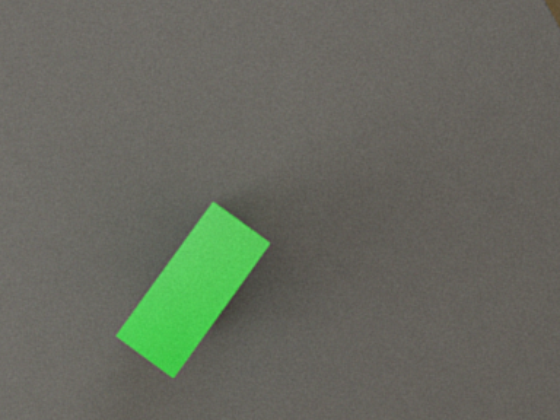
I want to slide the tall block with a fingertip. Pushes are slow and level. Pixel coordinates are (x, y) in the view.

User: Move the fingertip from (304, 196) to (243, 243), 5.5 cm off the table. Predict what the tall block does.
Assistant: It slides along with almost no turn.
